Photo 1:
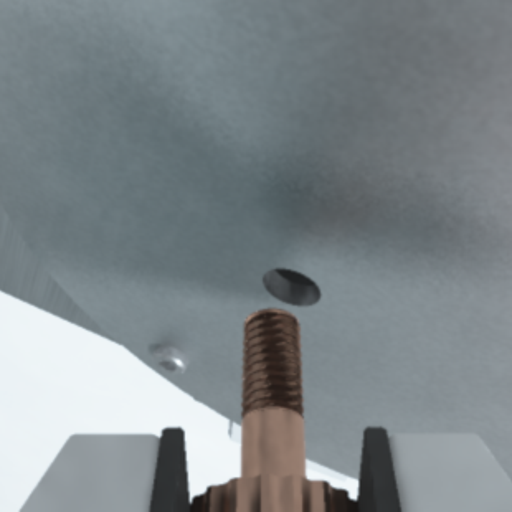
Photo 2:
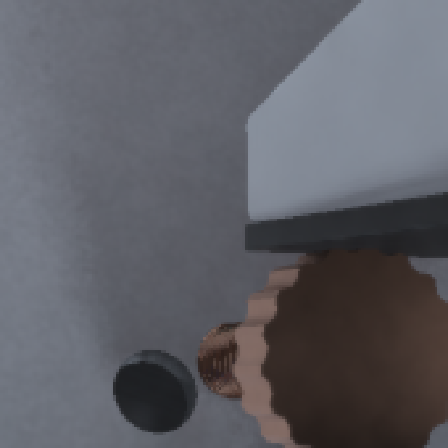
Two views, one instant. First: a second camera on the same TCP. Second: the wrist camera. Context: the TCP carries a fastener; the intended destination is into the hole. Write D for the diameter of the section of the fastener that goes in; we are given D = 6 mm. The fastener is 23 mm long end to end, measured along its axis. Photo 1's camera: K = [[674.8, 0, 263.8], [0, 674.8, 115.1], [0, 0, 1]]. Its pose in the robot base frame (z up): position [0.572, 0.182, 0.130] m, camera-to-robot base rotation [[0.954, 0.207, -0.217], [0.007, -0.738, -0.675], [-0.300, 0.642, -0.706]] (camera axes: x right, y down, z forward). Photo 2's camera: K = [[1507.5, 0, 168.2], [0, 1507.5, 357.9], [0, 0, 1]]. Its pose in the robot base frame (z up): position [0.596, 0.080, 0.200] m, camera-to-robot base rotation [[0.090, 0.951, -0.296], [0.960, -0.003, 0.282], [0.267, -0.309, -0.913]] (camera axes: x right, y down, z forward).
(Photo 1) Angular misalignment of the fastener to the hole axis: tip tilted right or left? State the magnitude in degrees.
Left, 17°
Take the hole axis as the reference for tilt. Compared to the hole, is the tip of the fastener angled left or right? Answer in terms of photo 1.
Left.
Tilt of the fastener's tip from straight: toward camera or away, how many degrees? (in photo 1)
Away, 6°
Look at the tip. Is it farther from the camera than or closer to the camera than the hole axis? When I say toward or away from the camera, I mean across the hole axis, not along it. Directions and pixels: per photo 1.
Closer
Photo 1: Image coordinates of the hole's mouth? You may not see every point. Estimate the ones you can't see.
[291, 287]
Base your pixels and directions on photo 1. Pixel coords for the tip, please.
[271, 323]
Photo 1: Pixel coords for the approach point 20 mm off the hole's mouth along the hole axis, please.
[234, 460]
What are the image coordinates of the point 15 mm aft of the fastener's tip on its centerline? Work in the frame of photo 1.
[273, 473]
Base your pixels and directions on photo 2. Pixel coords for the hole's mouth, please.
[155, 391]
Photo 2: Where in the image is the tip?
[230, 360]
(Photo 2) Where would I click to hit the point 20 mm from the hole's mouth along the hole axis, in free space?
[230, 307]
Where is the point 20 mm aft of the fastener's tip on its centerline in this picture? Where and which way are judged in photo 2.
[345, 358]
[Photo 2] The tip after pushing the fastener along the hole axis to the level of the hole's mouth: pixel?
[203, 388]
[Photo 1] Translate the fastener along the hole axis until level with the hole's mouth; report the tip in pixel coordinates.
[291, 266]
